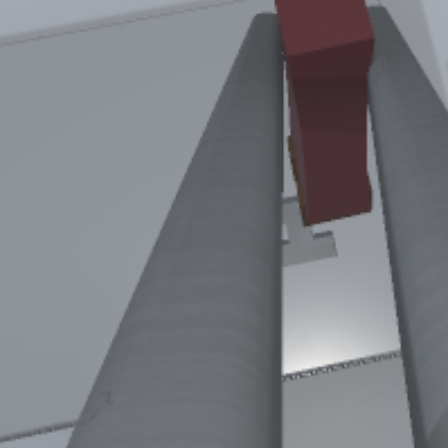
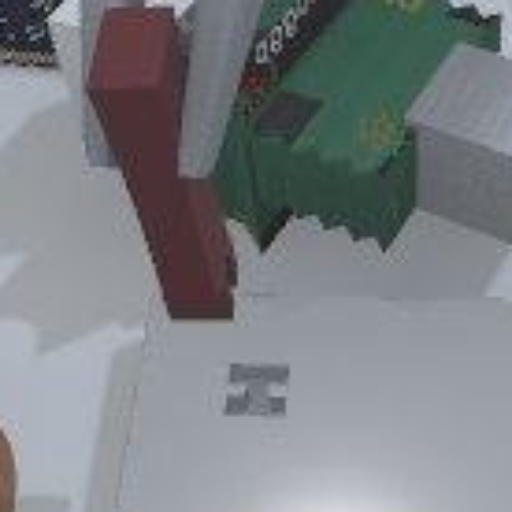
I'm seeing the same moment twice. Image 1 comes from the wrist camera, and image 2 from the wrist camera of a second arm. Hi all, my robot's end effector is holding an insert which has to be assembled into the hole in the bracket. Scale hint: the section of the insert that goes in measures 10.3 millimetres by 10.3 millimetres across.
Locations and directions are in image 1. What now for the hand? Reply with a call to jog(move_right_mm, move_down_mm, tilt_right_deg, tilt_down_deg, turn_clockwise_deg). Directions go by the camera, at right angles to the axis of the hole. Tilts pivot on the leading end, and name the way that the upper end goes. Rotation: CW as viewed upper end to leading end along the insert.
jog(-5.1, 1.1, 2, 7, 1)
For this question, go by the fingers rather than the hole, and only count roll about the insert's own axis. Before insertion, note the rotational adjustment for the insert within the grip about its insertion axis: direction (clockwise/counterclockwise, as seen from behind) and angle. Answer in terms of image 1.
Clockwise, 9°
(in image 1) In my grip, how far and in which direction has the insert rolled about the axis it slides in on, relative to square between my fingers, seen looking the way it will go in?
9° counterclockwise
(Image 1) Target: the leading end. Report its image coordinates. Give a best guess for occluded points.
(330, 186)
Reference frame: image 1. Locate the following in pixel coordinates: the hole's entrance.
(299, 229)
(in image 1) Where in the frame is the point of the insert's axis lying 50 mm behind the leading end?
(320, 35)
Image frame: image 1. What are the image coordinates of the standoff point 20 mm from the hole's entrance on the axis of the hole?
(297, 206)
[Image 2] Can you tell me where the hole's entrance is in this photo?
(257, 390)
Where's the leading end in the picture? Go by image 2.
(205, 295)
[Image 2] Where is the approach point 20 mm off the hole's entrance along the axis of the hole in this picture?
(243, 327)
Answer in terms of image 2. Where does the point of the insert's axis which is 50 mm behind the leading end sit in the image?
(146, 101)
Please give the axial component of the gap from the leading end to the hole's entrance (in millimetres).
29.3 mm
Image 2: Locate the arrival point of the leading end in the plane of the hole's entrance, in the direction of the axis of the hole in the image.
(229, 390)
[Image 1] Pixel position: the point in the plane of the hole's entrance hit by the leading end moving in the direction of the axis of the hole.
(328, 222)
